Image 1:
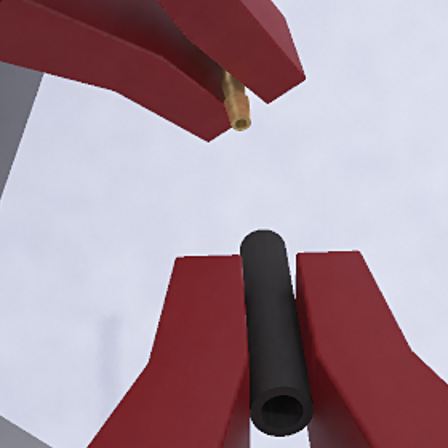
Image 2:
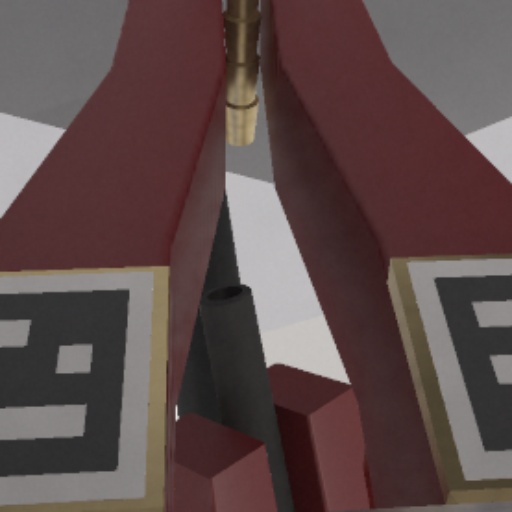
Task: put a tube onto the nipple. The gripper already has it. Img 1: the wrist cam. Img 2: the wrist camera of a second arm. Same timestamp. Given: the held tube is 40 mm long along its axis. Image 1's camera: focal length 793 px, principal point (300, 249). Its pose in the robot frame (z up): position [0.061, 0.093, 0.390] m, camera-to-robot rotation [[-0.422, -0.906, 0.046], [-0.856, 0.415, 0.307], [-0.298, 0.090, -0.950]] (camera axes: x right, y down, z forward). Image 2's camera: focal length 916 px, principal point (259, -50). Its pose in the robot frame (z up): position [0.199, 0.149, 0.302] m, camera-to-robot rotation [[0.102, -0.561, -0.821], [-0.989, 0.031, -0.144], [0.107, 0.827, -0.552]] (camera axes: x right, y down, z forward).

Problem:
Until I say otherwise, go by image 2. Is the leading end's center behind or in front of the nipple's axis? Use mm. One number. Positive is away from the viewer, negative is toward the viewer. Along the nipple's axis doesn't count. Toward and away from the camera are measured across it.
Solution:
1.3

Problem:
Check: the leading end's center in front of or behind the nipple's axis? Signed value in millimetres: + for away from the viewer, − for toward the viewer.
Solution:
1.3

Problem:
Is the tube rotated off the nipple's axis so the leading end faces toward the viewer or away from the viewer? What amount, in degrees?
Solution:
Away, 24°

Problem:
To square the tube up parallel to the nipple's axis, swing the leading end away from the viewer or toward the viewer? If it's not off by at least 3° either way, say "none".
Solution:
Toward

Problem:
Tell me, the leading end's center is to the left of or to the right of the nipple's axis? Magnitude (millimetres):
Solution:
Left, 1.6 mm

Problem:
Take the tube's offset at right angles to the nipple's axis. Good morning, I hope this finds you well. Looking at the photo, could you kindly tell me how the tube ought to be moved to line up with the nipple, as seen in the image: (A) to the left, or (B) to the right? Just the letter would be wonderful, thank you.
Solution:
B

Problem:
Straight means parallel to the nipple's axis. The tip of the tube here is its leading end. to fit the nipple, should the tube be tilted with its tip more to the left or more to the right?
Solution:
right

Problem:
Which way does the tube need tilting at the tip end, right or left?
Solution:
Right
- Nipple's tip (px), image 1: (241, 123)
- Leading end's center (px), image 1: (262, 249)
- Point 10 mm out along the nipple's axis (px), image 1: (250, 166)
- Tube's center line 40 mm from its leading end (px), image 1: (282, 411)
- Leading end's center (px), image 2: (224, 293)
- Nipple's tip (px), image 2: (239, 137)
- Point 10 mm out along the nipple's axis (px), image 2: (238, 203)
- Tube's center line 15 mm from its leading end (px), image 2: (245, 402)
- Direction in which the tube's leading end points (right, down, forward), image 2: [-0.19, -0.98, 0.03]
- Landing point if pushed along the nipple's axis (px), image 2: (227, 131)
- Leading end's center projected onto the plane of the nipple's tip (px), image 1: (239, 131)

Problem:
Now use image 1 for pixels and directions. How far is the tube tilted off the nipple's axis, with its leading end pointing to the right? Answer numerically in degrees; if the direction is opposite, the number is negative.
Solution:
2

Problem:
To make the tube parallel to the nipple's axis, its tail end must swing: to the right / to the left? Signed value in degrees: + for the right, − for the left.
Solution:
2

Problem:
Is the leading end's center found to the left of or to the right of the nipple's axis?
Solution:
Left

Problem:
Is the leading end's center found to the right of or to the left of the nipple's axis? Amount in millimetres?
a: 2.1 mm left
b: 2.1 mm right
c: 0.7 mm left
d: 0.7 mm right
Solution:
c
